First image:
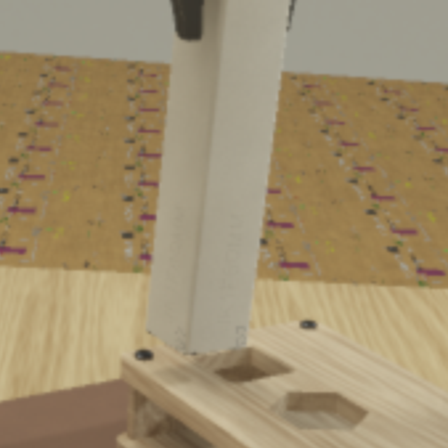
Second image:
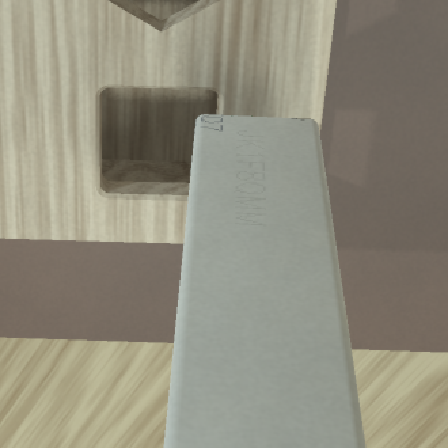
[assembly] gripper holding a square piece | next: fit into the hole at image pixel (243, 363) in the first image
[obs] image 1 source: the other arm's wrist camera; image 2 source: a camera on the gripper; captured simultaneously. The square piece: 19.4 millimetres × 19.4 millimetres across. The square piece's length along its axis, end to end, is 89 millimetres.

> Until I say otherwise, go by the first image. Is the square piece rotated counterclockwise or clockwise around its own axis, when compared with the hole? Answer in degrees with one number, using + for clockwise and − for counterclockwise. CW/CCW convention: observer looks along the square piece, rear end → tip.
0

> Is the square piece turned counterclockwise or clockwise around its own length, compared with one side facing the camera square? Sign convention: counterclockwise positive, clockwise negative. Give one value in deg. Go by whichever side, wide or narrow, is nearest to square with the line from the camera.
35

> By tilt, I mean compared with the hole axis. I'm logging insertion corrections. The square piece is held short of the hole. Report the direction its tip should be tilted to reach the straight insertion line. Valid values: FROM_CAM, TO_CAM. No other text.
FROM_CAM

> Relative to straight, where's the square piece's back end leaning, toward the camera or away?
It's leaning away from the camera.

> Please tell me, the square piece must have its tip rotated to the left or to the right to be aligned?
To the right.

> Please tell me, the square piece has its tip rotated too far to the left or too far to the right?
Too far to the left.

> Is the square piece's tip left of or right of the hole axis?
Left

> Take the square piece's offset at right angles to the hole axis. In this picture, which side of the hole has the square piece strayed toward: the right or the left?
It has strayed toward the left.

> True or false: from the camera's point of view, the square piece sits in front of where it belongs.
True
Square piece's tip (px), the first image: (195, 339)
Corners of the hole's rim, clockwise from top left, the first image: (190, 355), (252, 344), (296, 370), (233, 383)
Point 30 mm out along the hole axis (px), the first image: (251, 254)
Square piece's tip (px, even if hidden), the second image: (252, 170)
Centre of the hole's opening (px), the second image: (157, 144)
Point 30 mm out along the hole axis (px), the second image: (155, 231)
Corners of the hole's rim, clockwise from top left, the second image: (99, 88), (220, 91), (213, 198), (99, 195)
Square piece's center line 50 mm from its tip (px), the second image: (255, 354)
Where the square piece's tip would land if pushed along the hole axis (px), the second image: (249, 146)
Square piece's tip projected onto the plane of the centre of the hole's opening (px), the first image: (193, 373)
